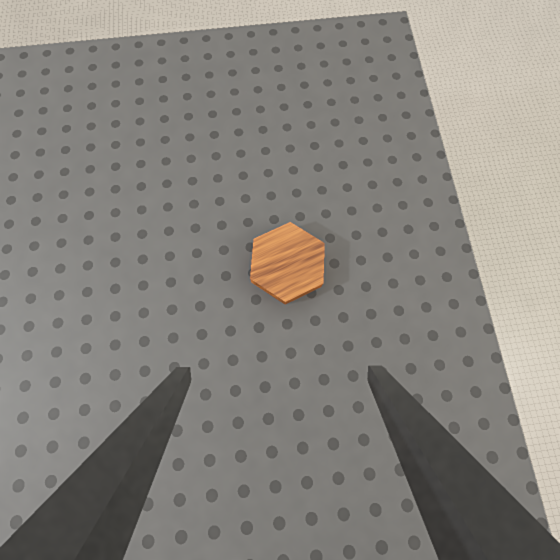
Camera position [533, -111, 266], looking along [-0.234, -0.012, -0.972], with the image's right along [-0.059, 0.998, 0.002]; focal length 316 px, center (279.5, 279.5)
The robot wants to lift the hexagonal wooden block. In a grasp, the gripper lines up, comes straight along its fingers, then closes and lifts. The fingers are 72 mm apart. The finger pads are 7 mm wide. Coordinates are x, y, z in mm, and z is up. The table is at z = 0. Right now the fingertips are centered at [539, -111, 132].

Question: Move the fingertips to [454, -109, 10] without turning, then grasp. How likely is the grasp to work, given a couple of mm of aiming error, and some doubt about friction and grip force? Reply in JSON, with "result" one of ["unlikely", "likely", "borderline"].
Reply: {"result": "likely"}
